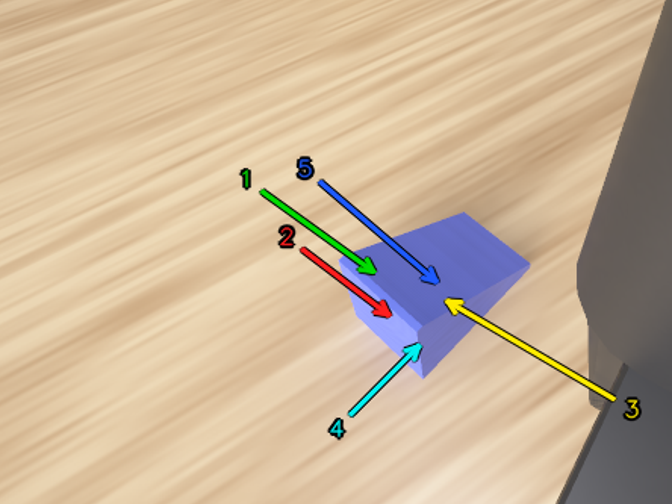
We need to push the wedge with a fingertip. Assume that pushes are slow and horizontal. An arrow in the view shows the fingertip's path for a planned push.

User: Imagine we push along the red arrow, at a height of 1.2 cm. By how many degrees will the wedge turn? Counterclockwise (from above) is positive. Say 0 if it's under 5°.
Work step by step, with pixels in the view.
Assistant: The push goes from (302, 249) to (388, 314).
In the view, it goes mostly right.
The center of mass is at (428, 288).
The push's line passes below the center of mass.
Pushing right, below the center of mass, turns it counterclockwise.
Answer: 30
